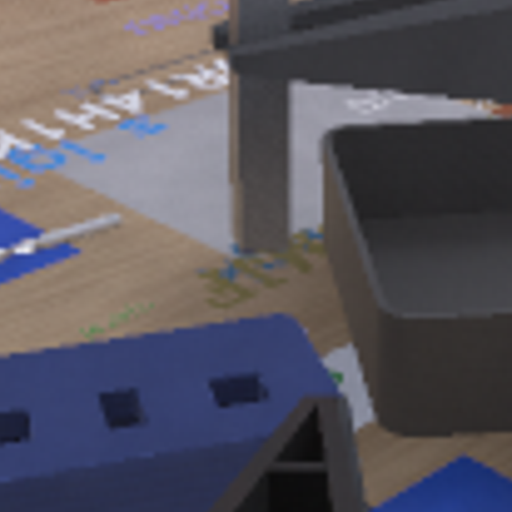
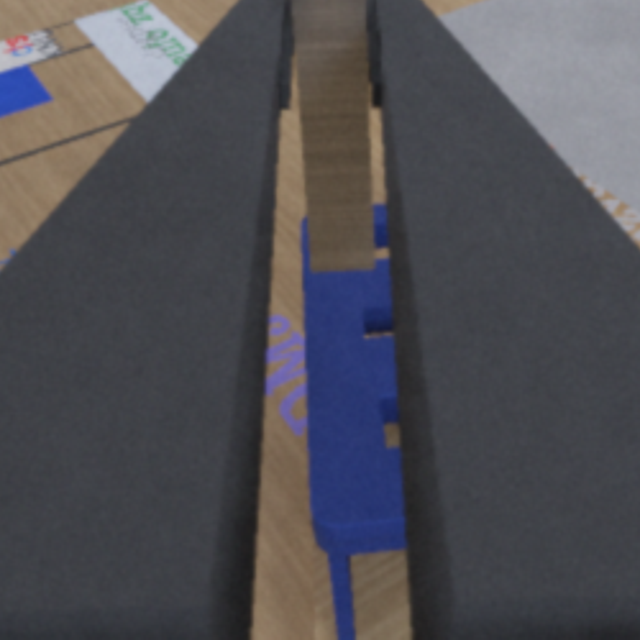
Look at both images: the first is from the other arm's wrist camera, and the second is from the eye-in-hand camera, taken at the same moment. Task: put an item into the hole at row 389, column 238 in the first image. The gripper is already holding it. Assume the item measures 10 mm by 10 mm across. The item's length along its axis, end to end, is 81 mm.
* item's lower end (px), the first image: x=259, y=242
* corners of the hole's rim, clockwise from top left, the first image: x=207, y=380, x=257, y=372, x=270, y=398, x=219, y=407
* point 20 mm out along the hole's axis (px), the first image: x=235, y=308
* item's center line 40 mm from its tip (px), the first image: x=259, y=50
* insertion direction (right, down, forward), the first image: [0.01, 0.90, 0.44]
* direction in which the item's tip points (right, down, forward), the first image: [-0.01, 0.91, 0.40]
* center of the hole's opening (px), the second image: x=415, y=416
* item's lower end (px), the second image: x=342, y=252
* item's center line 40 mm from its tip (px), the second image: x=330, y=30
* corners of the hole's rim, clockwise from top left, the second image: x=380, y=396, x=442, y=389, x=451, y=438, x=386, y=445
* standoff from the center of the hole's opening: 0.0397 m
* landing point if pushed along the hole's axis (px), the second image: x=360, y=436
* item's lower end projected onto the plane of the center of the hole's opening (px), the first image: x=264, y=410
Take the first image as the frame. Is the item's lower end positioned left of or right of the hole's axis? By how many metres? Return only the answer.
right, 0.0053 m
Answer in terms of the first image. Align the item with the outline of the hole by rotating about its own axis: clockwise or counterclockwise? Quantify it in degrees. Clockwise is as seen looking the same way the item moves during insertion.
counterclockwise, 3°
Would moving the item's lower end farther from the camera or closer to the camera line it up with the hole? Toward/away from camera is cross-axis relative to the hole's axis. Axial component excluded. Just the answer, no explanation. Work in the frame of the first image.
farther
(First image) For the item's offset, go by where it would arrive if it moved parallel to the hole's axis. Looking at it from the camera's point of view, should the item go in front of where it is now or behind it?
behind
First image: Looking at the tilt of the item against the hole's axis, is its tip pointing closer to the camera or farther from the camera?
closer
